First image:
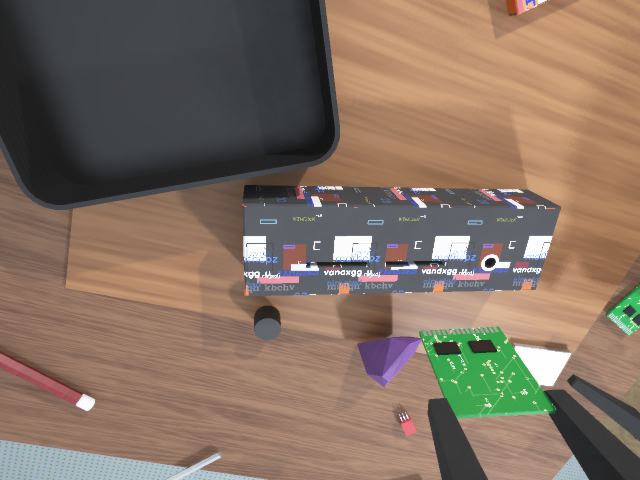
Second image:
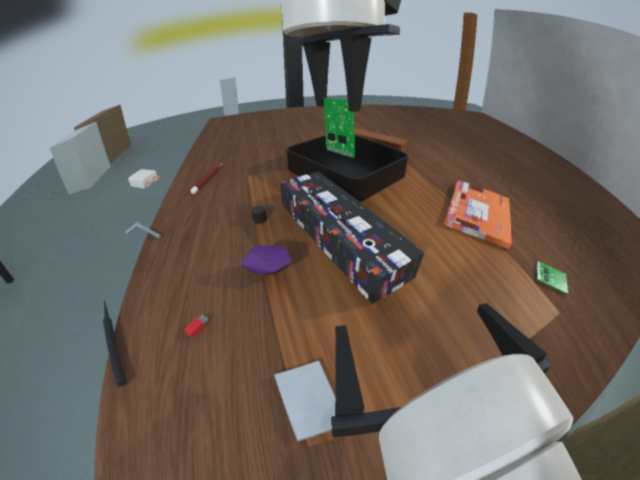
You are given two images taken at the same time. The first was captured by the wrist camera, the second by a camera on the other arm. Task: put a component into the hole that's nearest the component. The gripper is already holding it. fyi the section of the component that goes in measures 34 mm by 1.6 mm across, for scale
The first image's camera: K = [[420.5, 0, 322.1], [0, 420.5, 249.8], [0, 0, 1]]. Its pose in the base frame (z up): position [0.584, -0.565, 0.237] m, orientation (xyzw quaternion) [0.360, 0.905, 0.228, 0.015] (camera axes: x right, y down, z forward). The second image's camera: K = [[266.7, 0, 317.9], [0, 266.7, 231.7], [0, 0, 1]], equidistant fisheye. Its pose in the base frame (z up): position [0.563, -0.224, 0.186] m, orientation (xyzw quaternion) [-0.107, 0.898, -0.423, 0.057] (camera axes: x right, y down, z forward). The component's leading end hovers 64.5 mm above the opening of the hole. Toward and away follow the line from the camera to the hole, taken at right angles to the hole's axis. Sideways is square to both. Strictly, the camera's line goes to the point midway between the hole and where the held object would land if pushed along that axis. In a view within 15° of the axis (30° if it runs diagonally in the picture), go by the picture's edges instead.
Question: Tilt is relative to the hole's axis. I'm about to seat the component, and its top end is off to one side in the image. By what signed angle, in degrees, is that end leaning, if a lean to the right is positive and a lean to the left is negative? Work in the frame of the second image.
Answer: -3.6°
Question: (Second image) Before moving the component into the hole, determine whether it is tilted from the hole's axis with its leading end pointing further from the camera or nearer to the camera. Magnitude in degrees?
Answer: 5.4° nearer
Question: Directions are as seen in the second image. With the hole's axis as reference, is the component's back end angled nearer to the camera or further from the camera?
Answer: Further
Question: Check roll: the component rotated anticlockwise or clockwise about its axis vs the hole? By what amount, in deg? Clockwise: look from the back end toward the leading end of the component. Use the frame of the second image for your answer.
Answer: 5.9° anticlockwise
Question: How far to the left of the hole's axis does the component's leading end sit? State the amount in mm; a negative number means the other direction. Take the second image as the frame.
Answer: 1.5
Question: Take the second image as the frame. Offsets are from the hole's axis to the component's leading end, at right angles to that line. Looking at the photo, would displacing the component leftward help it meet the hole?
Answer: No
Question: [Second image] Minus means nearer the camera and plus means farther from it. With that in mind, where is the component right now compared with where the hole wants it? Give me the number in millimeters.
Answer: +3.6 mm
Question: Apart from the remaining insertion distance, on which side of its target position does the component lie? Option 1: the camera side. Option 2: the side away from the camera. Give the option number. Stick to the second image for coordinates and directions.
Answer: 2
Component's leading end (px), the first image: [458, 330]
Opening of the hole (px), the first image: [416, 263]
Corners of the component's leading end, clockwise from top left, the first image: [419, 330], [498, 326], [498, 329], [418, 333]
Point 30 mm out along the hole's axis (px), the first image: [436, 290]
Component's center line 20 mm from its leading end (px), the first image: [475, 360]
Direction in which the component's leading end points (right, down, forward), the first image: [-0.02, -0.42, 0.91]
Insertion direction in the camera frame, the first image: [-0.14, -0.42, 0.90]
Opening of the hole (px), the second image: [339, 217]
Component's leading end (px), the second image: [340, 153]
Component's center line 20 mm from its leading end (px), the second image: [339, 130]
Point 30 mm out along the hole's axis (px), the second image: [340, 190]
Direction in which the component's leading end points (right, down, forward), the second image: [0.07, 0.83, 0.55]
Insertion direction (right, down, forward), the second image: [0.01, 0.77, 0.63]
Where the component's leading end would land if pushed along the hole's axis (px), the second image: [337, 214]
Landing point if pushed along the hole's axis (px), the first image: [410, 262]
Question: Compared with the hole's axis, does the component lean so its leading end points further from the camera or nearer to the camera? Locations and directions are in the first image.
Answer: Further
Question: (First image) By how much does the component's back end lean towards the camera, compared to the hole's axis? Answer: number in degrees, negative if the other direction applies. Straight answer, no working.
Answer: 4.4
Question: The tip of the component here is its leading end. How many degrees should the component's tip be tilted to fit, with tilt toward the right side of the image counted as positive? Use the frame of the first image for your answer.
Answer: -4.8°
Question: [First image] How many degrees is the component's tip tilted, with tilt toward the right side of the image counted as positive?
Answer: 4.8°
